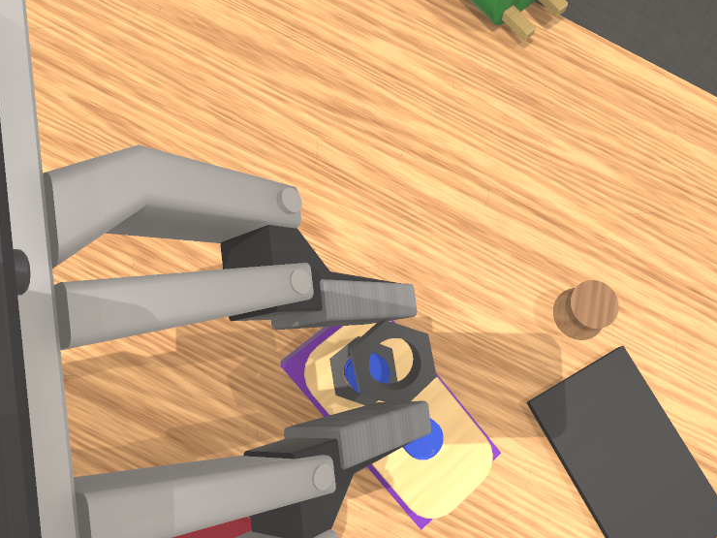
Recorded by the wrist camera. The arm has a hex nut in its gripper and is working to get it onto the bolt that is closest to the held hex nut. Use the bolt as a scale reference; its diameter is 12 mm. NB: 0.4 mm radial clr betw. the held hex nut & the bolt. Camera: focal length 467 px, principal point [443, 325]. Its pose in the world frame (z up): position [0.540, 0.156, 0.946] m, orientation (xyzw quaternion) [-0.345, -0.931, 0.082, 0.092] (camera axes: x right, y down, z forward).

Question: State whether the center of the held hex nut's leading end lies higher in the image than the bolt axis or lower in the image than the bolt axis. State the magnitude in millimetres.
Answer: 4 mm higher

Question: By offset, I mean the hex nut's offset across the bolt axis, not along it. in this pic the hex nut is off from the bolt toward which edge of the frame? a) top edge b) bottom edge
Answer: a

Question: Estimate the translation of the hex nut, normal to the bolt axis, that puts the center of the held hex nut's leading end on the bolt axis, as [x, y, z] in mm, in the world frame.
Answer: [6.2, 0.0, 0.0]

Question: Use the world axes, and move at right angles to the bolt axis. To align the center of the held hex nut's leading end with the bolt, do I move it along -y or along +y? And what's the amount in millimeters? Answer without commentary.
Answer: 0 mm

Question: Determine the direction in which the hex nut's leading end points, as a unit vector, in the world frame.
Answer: [-0.05, -0.29, -0.96]

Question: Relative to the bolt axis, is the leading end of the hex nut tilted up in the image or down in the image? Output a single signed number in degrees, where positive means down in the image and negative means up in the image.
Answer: -5.5

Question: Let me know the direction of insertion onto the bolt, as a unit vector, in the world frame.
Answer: [0.00, -0.21, -0.98]
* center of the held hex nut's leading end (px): [389, 359]
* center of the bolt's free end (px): [369, 373]
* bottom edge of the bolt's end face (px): [369, 394]
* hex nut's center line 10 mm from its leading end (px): [395, 364]
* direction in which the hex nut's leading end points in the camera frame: [-0.26, -0.04, 0.97]
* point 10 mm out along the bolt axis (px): [373, 375]
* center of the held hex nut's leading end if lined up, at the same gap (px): [371, 374]
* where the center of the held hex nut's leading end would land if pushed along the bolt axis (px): [387, 359]
